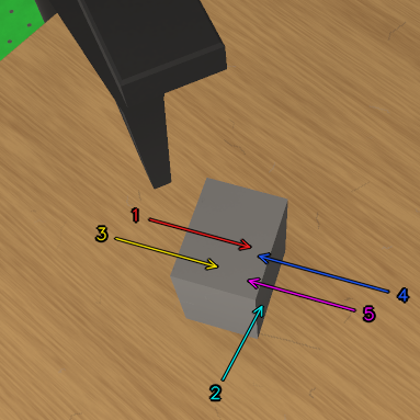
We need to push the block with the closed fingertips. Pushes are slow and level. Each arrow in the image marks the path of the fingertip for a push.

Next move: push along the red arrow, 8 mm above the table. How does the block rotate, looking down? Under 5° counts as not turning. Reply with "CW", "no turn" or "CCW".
CW
